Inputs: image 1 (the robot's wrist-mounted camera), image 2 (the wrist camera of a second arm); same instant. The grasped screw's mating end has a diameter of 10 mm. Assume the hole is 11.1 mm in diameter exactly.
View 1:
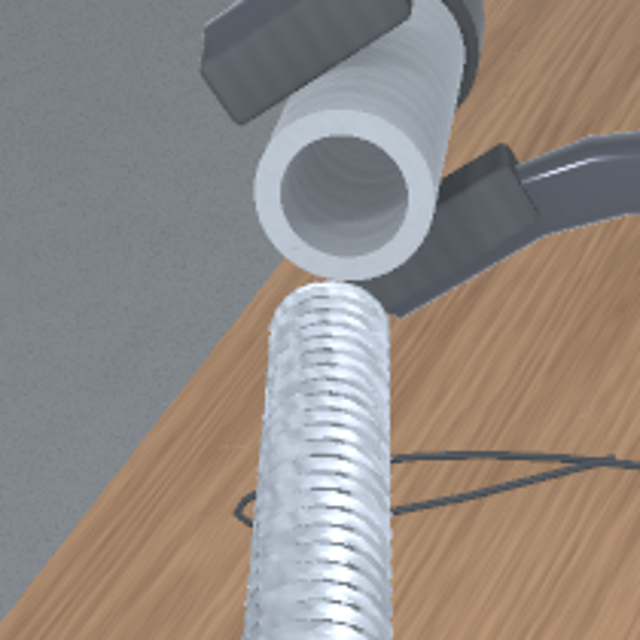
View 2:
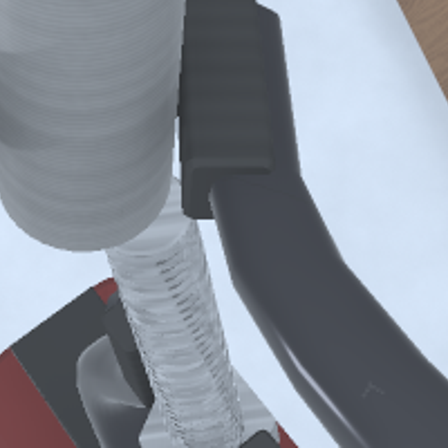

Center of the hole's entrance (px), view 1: (343, 197)
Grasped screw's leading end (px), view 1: (330, 328)
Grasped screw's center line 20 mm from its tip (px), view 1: (323, 483)
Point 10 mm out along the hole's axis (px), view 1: (328, 244)
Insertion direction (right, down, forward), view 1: [0.13, -0.54, 0.83]
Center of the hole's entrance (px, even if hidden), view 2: (84, 171)
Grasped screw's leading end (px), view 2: (143, 209)
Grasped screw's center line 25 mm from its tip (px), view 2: (176, 324)
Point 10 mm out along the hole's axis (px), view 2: (85, 228)
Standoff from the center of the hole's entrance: 12.1 mm
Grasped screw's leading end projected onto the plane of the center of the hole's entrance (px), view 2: (146, 140)
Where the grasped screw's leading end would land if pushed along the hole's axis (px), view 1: (348, 267)
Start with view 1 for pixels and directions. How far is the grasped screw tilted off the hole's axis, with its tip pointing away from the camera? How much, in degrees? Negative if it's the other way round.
-6
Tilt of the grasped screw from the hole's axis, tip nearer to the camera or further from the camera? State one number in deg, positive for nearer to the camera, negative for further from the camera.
6
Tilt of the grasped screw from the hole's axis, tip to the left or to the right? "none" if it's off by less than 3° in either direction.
Left
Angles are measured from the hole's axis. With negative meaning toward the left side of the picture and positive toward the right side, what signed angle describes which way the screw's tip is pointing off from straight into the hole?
-8°
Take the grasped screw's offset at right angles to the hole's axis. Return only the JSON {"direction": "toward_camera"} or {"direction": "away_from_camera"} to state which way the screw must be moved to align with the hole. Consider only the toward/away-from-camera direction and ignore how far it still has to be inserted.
{"direction": "toward_camera"}
